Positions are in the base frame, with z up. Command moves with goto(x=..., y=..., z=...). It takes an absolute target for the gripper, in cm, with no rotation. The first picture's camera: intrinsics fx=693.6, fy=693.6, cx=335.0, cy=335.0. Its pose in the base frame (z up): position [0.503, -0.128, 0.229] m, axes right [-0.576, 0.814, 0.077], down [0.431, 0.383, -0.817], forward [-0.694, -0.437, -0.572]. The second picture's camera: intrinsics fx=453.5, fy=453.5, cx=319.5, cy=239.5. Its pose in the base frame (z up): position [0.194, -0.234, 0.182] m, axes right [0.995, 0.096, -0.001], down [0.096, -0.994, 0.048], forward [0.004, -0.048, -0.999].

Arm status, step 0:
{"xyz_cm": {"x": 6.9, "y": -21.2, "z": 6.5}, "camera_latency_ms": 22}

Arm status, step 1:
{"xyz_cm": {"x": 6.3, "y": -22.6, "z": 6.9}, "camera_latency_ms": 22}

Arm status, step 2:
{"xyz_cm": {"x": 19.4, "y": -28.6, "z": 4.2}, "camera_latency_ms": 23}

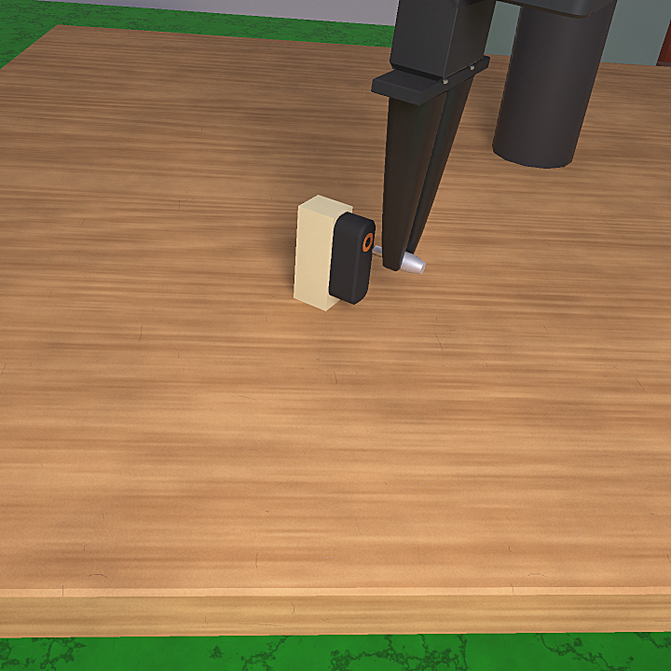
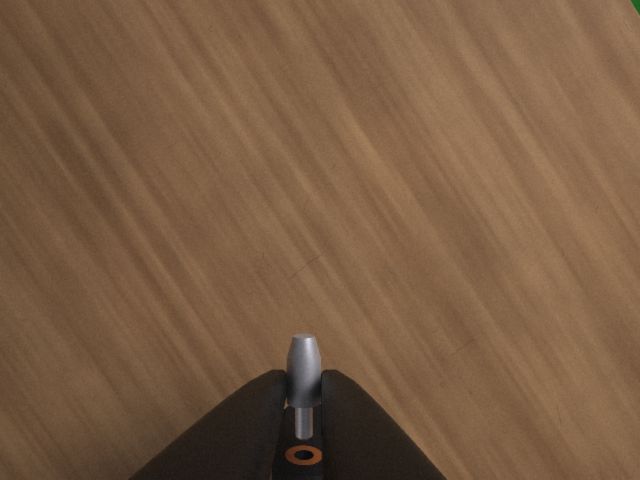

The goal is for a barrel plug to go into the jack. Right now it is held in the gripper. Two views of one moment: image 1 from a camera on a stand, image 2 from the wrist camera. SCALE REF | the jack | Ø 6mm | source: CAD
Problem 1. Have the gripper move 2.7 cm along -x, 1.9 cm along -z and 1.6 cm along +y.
goto(x=16.7, y=-27.0, z=2.3)
